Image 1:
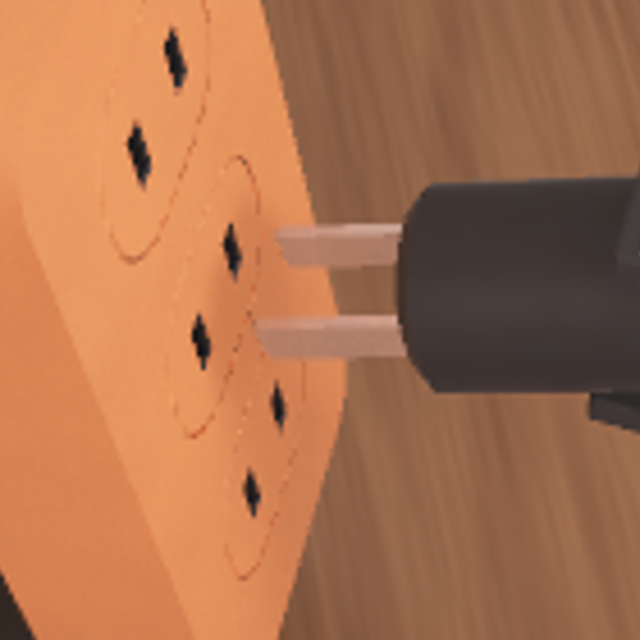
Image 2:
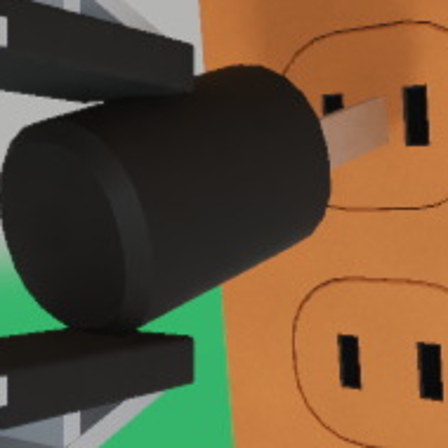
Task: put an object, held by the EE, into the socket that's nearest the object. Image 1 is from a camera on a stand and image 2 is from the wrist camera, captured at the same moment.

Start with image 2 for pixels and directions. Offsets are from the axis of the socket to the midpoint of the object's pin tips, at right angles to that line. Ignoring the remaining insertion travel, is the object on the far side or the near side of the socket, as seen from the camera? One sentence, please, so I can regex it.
It is on the far side.
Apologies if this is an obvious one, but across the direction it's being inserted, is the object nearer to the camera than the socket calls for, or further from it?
further
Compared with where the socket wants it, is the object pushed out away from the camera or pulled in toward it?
Pushed out
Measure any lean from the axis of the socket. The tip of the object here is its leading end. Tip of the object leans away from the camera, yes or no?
No
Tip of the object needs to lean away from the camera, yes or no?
Yes
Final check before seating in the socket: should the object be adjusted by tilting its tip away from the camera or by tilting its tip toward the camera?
It should be adjusted by tilting its tip 5.1° away from the camera.
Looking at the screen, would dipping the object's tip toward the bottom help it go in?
Yes
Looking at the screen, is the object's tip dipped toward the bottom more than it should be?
No
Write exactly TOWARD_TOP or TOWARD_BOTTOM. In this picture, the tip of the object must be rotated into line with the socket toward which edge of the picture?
TOWARD_BOTTOM
